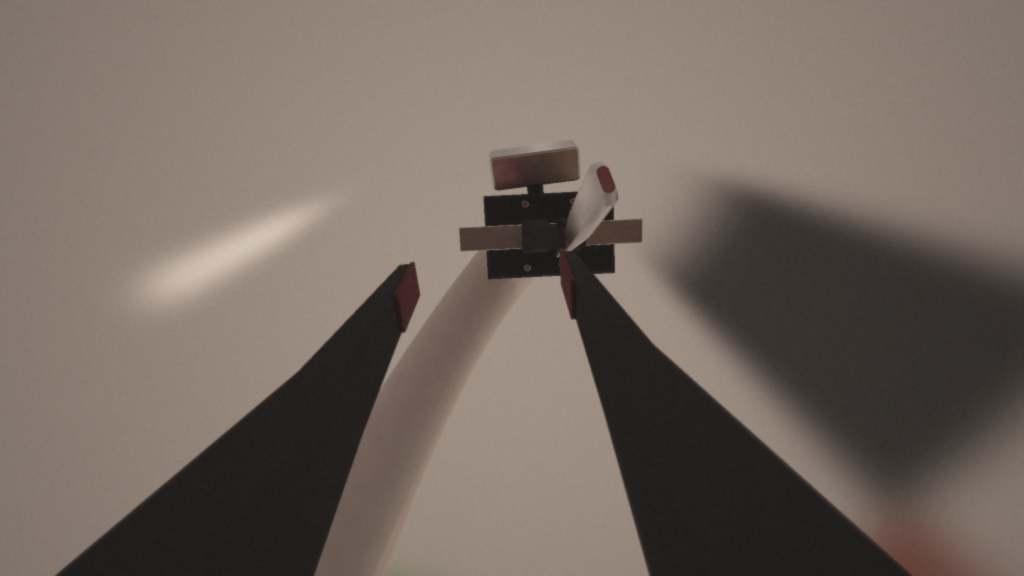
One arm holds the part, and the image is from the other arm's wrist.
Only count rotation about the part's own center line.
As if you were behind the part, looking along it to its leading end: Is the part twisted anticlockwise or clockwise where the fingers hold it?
clockwise
